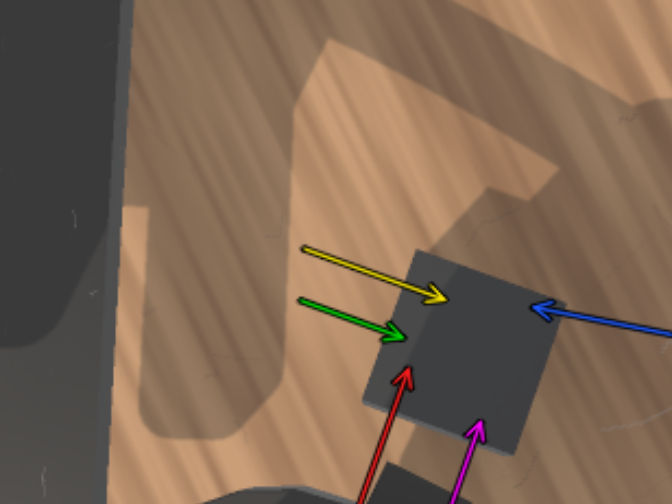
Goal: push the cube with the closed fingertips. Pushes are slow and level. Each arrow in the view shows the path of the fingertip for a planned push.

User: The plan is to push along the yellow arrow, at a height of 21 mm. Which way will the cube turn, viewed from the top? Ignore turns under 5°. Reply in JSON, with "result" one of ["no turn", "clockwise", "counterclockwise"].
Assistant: {"result": "clockwise"}
